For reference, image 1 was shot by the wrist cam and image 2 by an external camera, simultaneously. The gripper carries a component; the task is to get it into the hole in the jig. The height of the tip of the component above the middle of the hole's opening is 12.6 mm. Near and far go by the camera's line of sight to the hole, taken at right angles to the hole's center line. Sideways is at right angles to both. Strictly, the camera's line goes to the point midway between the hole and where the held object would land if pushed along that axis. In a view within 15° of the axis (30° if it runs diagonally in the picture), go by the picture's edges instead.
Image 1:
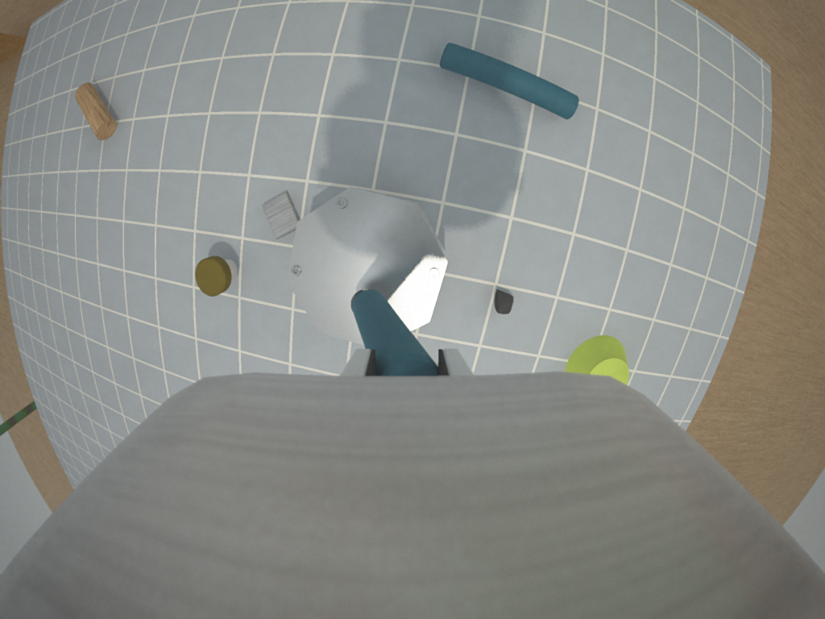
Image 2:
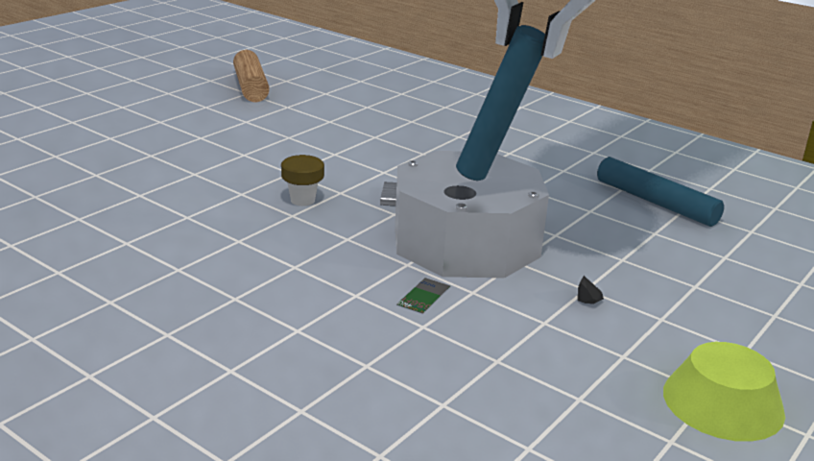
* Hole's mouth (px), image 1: [366, 305]
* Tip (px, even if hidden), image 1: [369, 306]
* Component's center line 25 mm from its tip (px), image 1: [376, 319]
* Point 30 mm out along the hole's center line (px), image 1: [356, 323]
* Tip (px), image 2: [470, 172]
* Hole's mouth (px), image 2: [460, 192]
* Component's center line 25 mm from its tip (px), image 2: [486, 136]
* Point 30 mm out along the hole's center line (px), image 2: [463, 145]
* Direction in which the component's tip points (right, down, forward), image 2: [-0.33, 0.78, 0.53]
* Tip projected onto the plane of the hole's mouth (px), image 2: [468, 191]
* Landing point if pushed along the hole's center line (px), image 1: [373, 299]

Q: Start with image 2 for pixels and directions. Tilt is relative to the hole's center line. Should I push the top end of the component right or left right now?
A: Left

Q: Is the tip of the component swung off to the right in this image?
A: No.

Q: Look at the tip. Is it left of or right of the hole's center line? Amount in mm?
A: 4.9 mm right

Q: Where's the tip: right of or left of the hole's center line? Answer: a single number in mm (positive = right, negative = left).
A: +4.9

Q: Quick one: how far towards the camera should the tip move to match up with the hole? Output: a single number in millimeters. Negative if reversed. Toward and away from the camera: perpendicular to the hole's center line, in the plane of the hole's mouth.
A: +1.8

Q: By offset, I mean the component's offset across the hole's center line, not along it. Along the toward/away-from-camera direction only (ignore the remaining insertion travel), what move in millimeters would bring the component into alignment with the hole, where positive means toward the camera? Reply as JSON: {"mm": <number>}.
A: {"mm": 1.8}

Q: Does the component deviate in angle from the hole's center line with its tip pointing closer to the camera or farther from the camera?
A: Farther

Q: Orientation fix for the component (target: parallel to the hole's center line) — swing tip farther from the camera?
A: No
